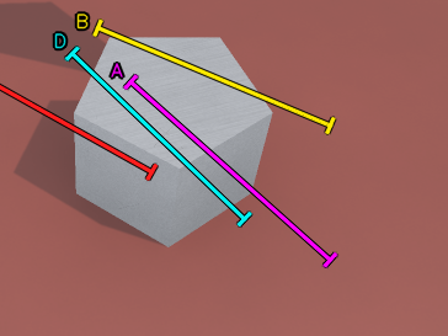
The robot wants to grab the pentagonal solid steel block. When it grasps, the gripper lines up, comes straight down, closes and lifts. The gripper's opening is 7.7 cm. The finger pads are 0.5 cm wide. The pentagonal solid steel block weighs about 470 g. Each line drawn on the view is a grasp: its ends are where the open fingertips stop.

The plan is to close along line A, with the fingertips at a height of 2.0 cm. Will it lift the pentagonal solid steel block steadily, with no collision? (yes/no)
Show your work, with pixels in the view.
Open fingertips: (130, 81) and (330, 260)
Way in: a finger hits the pentagonal solid steel block at (124, 48).
Answer: no
